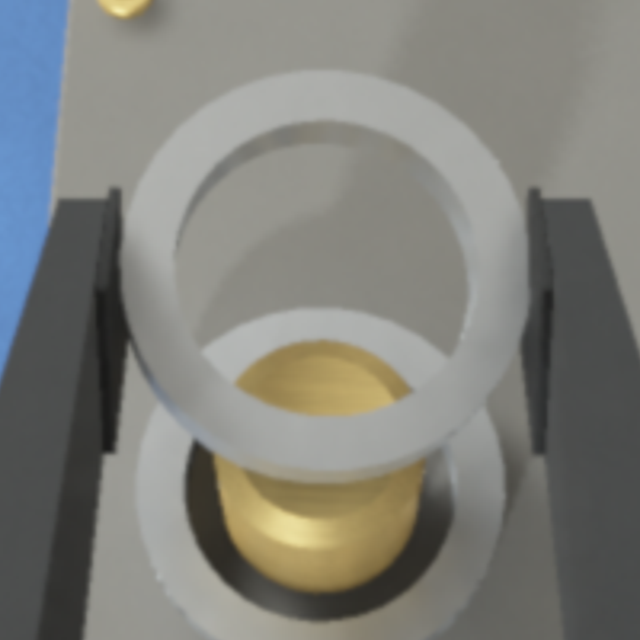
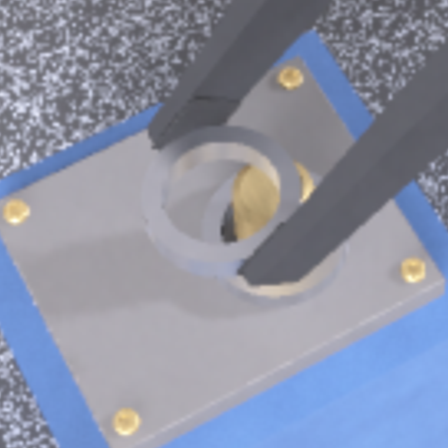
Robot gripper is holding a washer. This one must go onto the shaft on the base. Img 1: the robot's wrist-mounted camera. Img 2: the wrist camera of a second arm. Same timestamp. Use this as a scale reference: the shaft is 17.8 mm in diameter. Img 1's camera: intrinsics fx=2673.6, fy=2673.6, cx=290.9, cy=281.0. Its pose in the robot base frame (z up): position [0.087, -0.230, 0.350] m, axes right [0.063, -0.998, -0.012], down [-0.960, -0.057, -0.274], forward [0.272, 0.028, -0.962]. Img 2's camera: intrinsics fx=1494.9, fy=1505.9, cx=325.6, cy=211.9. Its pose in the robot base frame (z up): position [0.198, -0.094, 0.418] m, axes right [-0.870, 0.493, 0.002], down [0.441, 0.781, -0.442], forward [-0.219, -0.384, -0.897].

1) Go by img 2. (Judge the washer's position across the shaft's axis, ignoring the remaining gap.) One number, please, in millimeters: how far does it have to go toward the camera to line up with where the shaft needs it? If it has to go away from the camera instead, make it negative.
-5.3 mm
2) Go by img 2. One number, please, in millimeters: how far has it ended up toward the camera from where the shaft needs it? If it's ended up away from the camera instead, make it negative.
+5.3 mm
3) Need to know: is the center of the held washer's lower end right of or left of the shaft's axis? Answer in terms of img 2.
left
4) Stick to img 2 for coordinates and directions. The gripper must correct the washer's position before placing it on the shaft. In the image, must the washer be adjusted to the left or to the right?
To the right
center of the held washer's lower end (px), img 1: (321, 286)
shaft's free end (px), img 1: (319, 437)
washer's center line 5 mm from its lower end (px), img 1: (325, 271)
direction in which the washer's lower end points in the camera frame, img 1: [-0.06, 0.24, 0.97]
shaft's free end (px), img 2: (272, 188)
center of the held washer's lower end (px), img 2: (223, 208)
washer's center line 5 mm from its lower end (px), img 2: (221, 196)
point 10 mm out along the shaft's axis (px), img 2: (271, 166)
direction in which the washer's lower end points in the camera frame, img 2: [0.01, 0.51, 0.86]
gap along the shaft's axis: 3.3 mm
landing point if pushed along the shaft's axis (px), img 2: (224, 215)
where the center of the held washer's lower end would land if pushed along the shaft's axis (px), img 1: (321, 296)
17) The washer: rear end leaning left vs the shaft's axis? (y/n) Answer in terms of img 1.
no
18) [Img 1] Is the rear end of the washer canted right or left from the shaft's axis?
right
